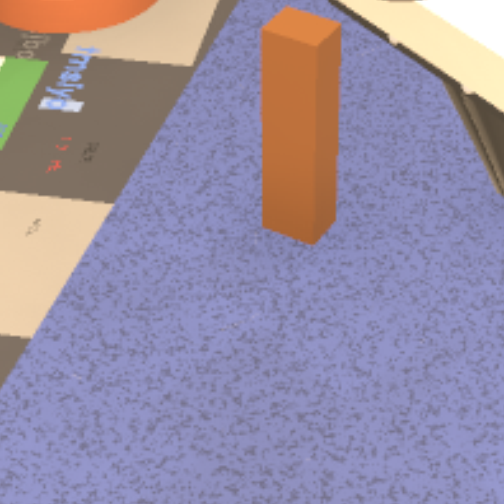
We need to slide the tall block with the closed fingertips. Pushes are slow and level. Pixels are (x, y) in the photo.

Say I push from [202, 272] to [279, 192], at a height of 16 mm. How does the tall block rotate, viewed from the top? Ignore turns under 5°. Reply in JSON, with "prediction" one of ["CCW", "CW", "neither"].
{"prediction": "CW"}
